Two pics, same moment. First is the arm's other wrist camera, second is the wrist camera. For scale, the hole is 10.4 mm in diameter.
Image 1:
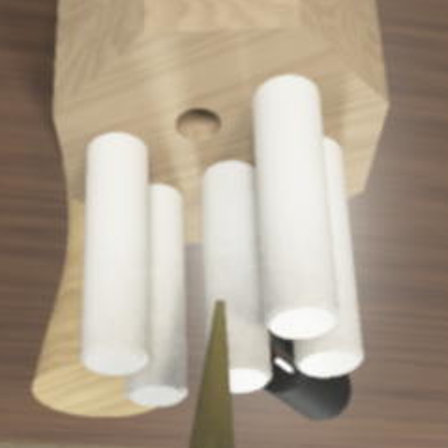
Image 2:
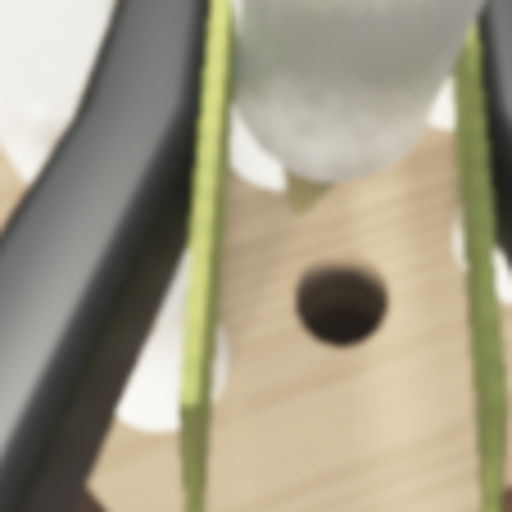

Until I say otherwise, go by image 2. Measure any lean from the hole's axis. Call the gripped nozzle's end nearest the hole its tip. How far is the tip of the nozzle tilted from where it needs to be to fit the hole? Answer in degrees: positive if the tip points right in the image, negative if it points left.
-5°

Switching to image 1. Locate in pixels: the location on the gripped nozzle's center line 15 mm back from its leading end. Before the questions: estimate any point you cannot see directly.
[216, 369]

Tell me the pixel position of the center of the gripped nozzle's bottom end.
[220, 301]

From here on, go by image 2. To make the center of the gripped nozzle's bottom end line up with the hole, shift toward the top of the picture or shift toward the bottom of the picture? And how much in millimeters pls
0.1 mm down

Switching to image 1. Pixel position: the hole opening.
[198, 124]

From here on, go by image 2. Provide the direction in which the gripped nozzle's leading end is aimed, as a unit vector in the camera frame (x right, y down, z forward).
[-0.09, 0.36, 0.93]

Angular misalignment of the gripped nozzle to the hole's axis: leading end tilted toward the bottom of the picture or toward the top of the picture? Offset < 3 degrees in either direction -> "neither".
neither

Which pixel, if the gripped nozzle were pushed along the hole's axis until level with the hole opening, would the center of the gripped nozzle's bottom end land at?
[308, 298]

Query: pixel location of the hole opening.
[342, 299]

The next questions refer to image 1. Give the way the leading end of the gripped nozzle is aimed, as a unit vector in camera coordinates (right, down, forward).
[0.07, -0.94, 0.33]

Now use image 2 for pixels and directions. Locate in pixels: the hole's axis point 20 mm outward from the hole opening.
[341, 263]

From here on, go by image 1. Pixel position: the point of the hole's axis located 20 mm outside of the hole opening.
[200, 199]

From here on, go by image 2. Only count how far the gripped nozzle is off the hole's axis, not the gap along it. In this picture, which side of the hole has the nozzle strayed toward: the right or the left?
It has strayed toward the left.

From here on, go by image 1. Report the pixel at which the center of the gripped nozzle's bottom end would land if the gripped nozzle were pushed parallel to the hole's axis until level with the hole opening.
[214, 123]

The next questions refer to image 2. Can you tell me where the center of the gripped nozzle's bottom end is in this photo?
[300, 205]

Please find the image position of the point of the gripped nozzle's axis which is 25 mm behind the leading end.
[322, 124]
